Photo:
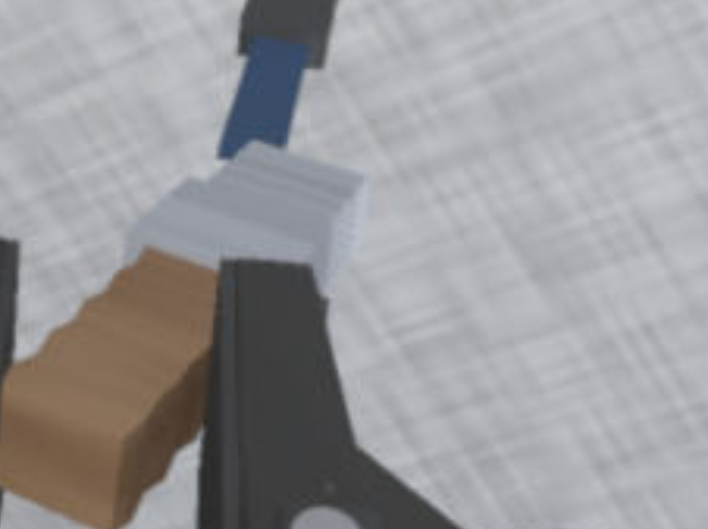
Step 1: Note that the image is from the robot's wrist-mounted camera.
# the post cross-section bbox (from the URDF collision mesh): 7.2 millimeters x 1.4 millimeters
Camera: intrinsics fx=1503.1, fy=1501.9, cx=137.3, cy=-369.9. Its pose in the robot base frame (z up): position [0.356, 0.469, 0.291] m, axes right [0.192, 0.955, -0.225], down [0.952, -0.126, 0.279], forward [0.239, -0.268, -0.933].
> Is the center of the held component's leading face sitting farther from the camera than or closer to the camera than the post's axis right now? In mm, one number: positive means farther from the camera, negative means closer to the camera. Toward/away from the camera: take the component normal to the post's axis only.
0.5
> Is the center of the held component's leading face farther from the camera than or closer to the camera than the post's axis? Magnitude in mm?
0.5 mm farther
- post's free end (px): x=249, y=159
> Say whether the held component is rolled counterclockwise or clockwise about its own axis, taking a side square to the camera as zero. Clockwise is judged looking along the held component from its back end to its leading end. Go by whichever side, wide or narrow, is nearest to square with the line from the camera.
counterclockwise
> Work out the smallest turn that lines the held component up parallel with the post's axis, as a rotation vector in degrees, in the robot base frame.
[-11, 11, -1]
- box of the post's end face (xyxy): [216, 147, 282, 171]
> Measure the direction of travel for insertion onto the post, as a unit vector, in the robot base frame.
[0.10, -0.03, -0.99]
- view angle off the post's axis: 31 deg
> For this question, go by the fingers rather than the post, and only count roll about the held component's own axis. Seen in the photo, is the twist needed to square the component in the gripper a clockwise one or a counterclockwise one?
It's a counterclockwise twist.
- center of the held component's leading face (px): x=305, y=192
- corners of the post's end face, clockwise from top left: x=217, y=147, x=282, y=160, x=280, y=171, x=216, y=158
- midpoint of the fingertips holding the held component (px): x=111, y=361
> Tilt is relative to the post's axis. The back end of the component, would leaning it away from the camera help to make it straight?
Yes
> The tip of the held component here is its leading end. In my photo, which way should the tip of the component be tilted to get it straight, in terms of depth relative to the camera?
Toward the camera
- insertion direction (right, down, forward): [0.22, -0.18, 0.96]
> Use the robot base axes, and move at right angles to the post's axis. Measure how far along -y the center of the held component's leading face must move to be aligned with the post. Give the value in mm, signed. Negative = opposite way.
6.1
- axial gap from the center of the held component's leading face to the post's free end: 2.2 mm
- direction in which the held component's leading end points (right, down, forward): [0.43, -0.01, 0.91]
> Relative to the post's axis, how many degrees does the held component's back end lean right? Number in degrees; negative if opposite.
-14
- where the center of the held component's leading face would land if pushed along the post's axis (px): x=307, y=181
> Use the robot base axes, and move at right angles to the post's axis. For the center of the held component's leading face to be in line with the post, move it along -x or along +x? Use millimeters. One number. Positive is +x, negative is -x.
-2.9
